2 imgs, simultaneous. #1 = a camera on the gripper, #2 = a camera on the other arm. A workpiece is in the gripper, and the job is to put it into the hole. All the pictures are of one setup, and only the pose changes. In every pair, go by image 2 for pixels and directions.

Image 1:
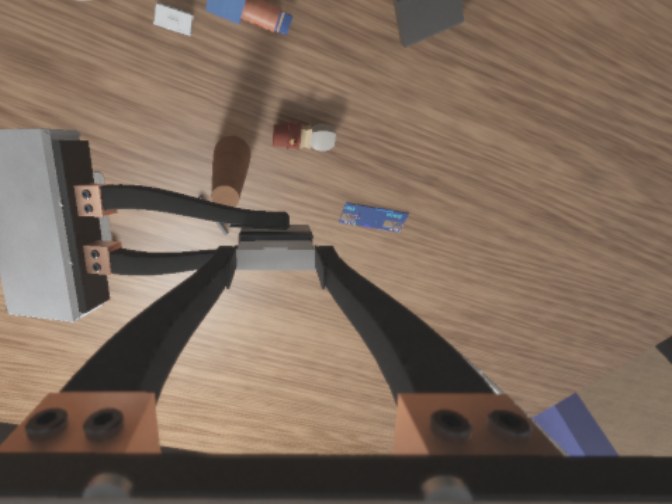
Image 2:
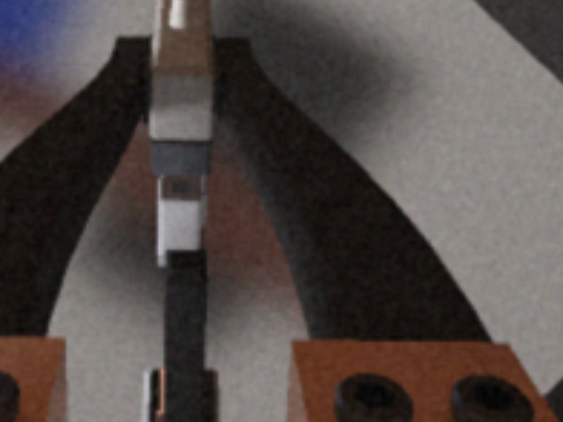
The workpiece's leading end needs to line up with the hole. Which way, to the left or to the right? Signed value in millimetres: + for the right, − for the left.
0
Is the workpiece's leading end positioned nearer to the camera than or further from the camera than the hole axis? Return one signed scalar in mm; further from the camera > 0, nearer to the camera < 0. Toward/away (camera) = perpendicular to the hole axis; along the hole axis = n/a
0
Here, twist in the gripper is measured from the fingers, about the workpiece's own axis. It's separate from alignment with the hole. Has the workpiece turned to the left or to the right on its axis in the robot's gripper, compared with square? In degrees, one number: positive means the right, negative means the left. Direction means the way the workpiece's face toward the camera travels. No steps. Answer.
0
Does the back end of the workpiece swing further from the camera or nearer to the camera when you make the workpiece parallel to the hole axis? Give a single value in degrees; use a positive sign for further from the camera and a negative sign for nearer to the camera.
0
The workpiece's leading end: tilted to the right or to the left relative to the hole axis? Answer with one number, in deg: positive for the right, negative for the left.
0
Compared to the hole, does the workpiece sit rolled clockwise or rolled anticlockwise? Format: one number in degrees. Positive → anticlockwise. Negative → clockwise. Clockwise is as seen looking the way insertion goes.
0
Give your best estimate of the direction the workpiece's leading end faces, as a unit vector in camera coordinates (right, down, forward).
[0.02, -0.87, -0.49]

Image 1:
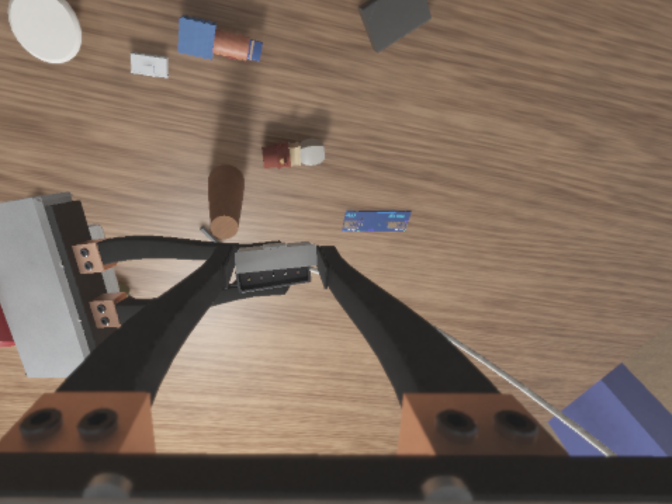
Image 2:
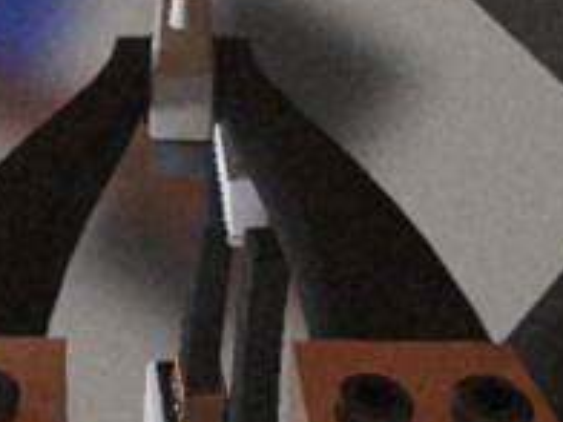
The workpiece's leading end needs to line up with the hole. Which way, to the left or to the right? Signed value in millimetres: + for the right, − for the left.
-12
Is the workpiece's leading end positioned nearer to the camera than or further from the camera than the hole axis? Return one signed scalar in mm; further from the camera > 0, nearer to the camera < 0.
3
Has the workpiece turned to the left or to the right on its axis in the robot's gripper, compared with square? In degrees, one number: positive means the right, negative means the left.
-6
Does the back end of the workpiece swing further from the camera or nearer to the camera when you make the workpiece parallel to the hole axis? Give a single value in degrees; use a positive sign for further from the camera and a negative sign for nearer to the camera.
-2
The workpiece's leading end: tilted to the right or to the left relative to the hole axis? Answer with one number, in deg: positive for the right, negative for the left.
-6
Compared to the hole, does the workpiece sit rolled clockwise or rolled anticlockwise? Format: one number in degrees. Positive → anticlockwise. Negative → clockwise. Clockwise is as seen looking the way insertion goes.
-4
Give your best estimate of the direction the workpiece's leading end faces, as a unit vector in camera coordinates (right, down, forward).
[-0.08, -0.85, -0.52]

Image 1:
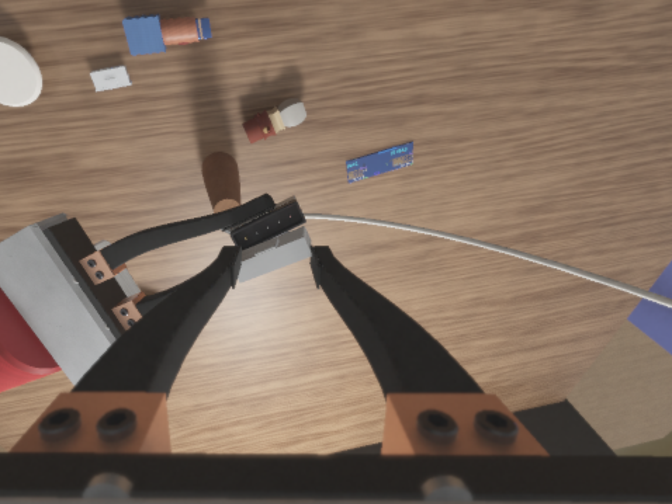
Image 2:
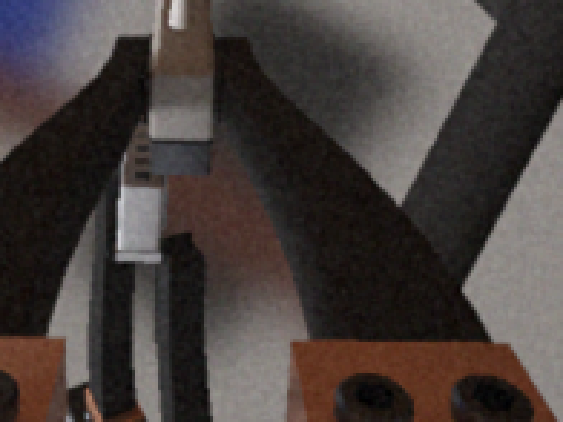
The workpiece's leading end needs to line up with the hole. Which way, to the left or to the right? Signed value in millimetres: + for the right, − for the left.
8
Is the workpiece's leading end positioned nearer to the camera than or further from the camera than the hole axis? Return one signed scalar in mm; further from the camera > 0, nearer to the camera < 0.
0
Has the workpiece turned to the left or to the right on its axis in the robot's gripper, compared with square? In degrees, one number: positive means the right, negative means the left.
-25
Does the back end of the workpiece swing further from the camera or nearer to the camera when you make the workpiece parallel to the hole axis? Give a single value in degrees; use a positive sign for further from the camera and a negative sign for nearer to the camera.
9
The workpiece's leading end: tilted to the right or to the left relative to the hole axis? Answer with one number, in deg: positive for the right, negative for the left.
3
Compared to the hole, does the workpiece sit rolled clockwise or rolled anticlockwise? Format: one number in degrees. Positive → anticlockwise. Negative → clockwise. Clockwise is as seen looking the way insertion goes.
-1
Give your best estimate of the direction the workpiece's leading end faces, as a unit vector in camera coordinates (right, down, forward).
[0.07, -0.94, -0.35]
